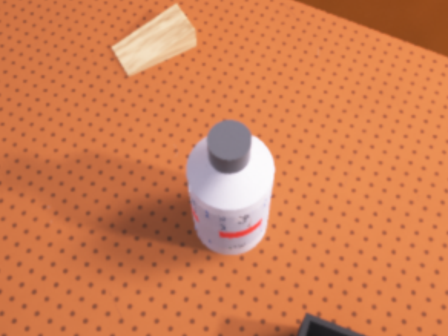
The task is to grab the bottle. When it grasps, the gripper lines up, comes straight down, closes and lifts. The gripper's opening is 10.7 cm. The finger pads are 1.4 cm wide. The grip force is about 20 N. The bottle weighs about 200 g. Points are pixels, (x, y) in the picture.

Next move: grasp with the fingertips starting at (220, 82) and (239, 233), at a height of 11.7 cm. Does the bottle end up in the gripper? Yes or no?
Yes
